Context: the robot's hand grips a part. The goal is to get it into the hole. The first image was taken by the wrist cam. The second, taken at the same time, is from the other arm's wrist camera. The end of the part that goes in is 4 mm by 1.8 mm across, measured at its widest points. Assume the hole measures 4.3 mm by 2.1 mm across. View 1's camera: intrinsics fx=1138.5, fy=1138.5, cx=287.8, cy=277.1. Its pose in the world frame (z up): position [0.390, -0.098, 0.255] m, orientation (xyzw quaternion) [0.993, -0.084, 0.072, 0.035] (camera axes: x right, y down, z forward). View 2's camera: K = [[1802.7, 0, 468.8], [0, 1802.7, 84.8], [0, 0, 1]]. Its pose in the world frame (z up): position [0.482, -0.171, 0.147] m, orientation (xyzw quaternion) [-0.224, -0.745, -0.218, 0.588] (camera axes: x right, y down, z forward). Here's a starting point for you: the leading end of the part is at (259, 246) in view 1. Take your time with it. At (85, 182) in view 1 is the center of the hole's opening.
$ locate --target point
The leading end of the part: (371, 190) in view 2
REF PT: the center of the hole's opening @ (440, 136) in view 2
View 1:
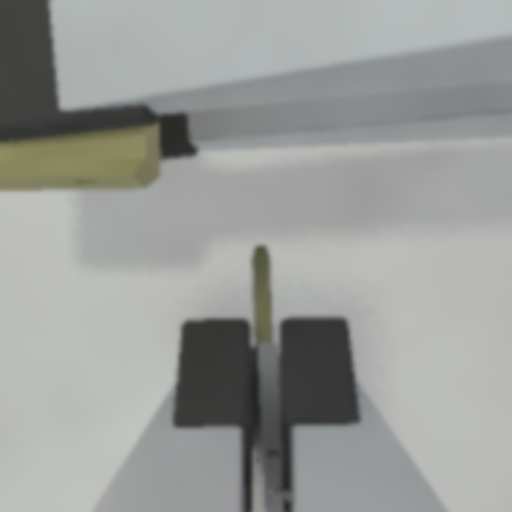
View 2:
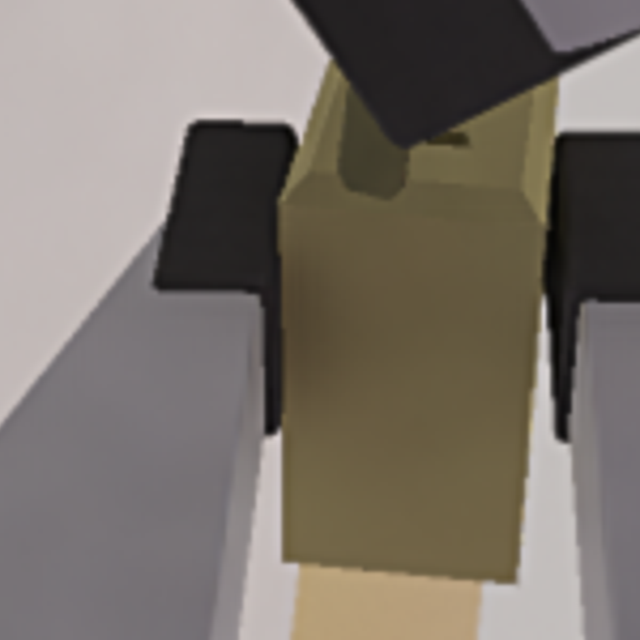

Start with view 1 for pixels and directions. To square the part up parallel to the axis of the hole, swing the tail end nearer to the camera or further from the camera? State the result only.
further

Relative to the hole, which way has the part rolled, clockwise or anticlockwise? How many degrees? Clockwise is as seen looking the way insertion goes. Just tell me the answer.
9° clockwise

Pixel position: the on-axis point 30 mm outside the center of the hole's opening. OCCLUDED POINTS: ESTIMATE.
(88, 439)

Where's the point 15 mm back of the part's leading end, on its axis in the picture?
(264, 372)

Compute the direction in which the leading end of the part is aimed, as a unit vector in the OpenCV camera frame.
[-0.04, -0.99, 0.13]

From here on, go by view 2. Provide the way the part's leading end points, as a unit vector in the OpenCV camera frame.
[-0.14, 0.86, 0.50]

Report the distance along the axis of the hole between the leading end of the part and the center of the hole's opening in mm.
7.8 mm

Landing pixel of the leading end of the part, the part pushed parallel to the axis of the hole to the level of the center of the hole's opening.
(369, 302)

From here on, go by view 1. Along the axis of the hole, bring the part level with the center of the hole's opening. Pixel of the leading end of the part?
(258, 182)

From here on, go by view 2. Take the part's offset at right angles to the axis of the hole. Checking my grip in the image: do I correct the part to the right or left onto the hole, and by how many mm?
Right, 4.2 mm

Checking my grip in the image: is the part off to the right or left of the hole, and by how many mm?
Left, 4.2 mm
